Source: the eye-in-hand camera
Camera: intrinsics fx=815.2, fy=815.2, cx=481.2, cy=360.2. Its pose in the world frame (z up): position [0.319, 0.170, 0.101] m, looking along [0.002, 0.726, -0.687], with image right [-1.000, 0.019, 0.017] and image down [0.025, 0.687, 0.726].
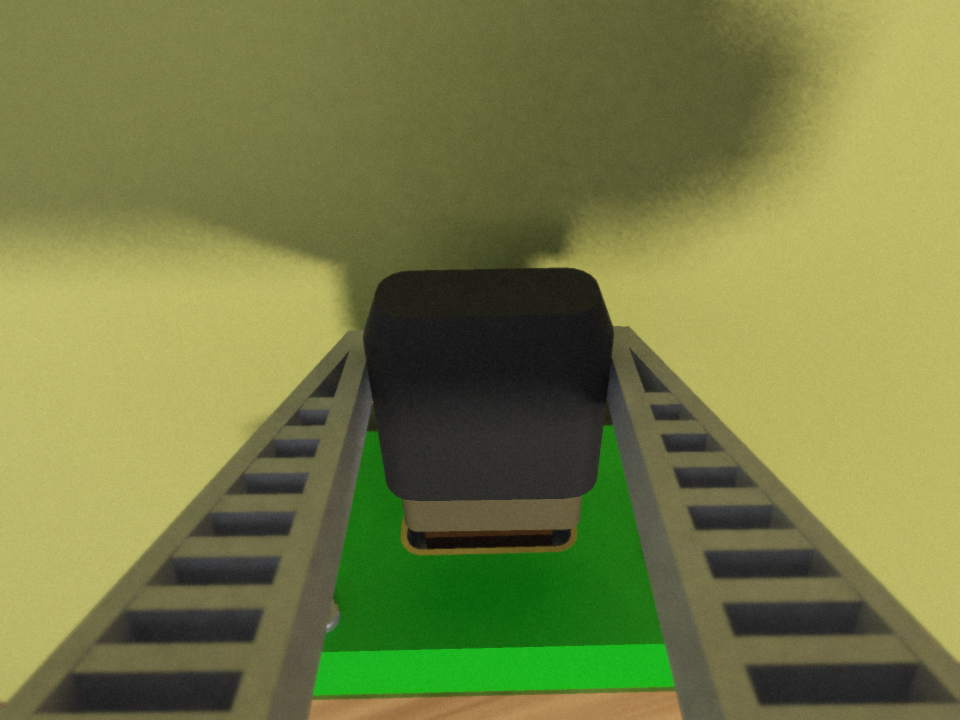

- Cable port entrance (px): (488, 527)
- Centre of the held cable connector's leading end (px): (492, 512)
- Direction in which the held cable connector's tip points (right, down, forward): [0.02, 0.73, 0.68]
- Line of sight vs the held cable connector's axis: 36°
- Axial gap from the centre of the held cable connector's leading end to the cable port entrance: 11.3 mm
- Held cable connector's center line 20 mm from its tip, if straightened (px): (490, 429)
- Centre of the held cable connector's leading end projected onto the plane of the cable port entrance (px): (492, 551)

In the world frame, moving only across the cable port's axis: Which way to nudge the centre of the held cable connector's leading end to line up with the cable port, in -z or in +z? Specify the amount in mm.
-z, 4.4 mm

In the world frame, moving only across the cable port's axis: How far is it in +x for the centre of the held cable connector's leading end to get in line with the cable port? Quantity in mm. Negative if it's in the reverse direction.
0.5

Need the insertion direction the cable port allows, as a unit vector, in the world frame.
[0.00, 1.00, 0.00]

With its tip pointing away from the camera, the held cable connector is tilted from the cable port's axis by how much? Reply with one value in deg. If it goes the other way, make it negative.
-3

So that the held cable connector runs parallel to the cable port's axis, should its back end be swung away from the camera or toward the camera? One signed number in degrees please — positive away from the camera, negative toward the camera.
-3

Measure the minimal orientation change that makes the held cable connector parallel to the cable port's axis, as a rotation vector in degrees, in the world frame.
[-3, 0, 0]

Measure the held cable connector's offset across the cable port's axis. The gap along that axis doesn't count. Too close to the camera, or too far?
Too close.

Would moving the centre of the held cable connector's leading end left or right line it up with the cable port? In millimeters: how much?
Left, 0.6 mm
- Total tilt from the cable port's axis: 3°
